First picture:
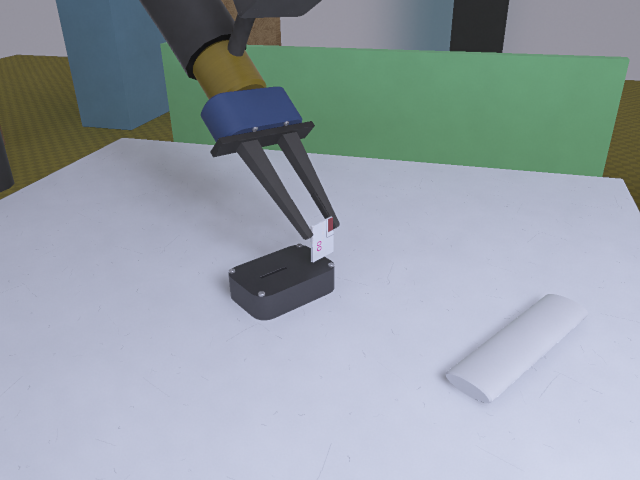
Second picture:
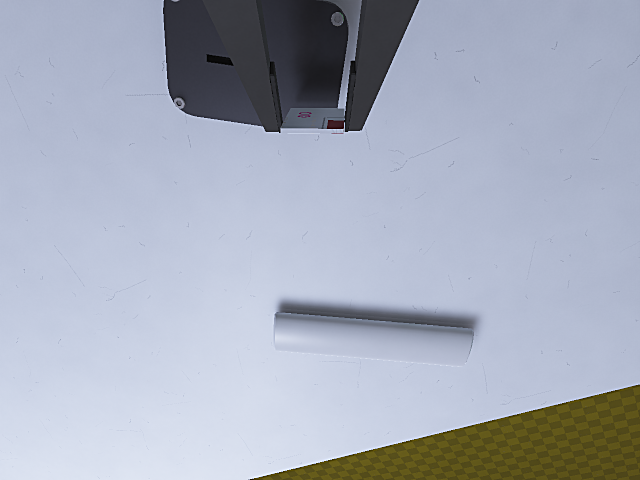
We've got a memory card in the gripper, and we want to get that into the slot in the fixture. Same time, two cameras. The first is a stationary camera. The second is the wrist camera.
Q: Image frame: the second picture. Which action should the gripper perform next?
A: Roll the memory card 8 degrees clockwise, as seen from its rear end. Move the memory card 37.0 mm to the left and 18.7 mm toward the top of the picture. Then guide it straight in.
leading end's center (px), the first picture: [322, 256]
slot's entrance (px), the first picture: [273, 272]
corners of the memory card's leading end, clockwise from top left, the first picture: [311, 261], [331, 251], [333, 251], [313, 262]
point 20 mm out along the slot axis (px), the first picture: [272, 250]
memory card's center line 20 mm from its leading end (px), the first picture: [322, 234]
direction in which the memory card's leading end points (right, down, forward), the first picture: [0.01, 0.89, 0.46]
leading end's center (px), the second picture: [317, 110]
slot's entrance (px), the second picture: [234, 62]
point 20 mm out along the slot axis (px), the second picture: [222, 69]
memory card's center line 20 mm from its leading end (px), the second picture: [314, 122]
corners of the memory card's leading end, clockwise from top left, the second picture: [290, 107], [344, 108], [344, 113], [291, 112]
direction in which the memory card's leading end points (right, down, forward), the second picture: [0.06, -0.51, 0.85]
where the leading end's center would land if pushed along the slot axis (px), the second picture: [318, 107]
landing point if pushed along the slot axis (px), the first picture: [322, 263]
